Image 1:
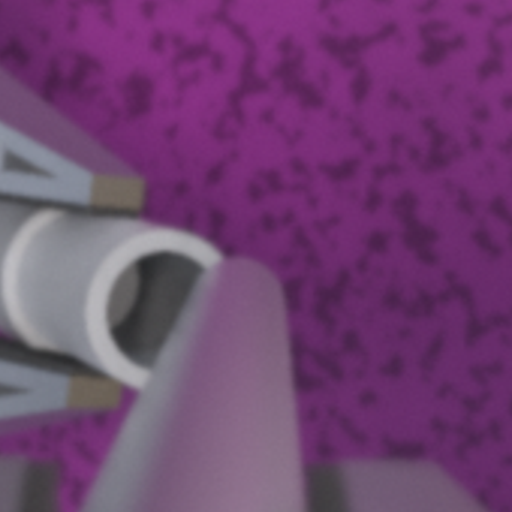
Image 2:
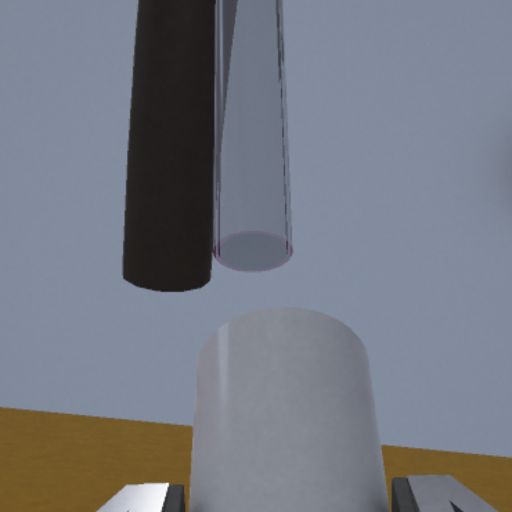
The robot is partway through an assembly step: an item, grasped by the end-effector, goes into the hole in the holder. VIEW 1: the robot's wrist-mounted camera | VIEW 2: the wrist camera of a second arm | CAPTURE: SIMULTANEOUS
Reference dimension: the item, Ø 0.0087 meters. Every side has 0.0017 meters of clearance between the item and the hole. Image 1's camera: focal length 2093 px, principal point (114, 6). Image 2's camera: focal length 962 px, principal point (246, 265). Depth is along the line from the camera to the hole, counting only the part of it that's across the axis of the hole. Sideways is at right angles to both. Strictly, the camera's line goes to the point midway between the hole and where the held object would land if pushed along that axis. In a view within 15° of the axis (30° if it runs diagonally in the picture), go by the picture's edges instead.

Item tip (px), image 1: (237, 304)
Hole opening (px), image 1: (163, 311)
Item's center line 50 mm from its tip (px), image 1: (226, 364)
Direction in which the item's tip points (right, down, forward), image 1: [0.07, 0.06, 1.00]
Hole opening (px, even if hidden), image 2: (283, 371)
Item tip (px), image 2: (252, 252)
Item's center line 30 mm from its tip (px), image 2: (249, 46)
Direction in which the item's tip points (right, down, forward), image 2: [0.01, 0.86, -0.51]
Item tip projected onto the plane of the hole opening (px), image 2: (253, 379)
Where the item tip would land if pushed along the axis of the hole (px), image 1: (175, 284)
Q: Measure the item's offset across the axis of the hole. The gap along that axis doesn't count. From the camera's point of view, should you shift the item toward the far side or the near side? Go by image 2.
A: The near side
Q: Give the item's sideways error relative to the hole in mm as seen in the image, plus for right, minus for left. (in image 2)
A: -2.7 mm
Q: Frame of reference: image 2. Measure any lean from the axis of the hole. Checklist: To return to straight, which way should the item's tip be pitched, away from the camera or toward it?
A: The tip should be pitched 19.9° toward the camera.
